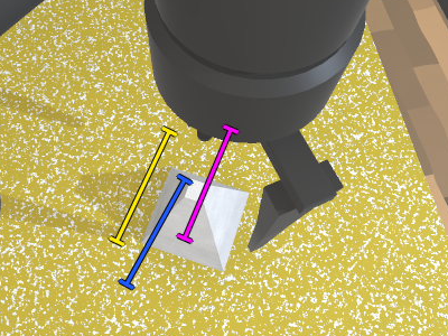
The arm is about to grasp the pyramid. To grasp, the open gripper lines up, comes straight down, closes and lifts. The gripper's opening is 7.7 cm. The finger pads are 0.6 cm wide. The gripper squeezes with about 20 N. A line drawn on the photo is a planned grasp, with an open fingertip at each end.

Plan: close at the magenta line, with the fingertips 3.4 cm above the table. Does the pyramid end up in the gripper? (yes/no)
yes
